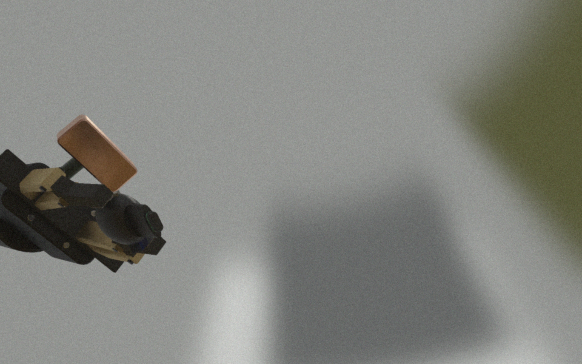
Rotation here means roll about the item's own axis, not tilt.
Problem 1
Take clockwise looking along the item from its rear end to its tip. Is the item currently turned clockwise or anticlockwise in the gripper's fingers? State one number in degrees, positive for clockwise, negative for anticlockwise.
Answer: -19.9
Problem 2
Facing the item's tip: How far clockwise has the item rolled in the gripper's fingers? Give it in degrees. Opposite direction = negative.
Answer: 19.9
